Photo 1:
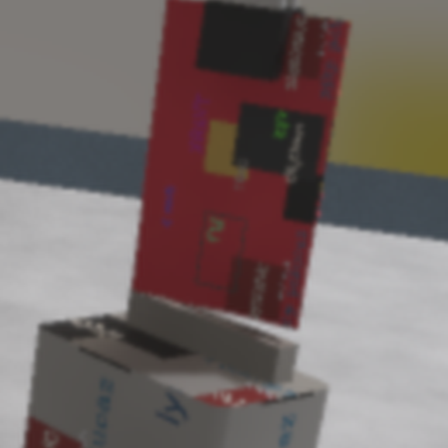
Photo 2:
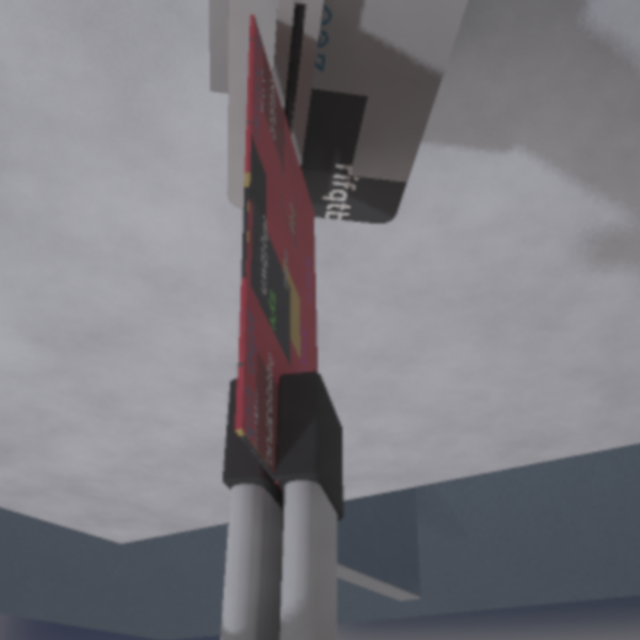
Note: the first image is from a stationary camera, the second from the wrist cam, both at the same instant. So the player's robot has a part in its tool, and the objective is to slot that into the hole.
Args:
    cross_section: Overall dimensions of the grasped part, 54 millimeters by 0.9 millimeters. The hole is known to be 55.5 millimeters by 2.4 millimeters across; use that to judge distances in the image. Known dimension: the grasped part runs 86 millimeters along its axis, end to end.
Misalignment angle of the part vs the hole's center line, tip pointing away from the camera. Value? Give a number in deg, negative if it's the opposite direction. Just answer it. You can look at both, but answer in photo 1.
+1
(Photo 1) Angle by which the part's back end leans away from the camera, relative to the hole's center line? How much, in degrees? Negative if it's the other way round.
-1
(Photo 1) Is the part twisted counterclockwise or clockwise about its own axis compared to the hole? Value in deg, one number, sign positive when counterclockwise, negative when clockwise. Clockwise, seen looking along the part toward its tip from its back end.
+19
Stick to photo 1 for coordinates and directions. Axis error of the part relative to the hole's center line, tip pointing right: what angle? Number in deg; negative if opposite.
+1
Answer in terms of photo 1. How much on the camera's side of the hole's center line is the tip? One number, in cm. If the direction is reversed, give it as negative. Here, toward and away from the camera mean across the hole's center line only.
0.00
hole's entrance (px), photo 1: (211,315)
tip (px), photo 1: (211,310)
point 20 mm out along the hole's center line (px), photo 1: (222,249)
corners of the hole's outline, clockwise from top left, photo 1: (143,290), (149,289), (284,342), (278,343)
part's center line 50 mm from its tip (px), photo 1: (236,140)
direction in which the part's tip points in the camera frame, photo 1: [-0.06, 0.91, 0.42]
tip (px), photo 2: (287,129)
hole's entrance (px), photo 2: (287,124)
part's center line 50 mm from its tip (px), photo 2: (287,317)
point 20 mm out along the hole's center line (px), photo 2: (284,192)
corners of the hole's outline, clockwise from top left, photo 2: (294,2), (306,4), (282,212), (273,211)
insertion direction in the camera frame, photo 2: [0.00, -0.90, 0.43]
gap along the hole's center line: 0.16 cm
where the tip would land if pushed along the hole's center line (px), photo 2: (287,124)
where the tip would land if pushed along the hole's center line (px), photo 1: (211,315)
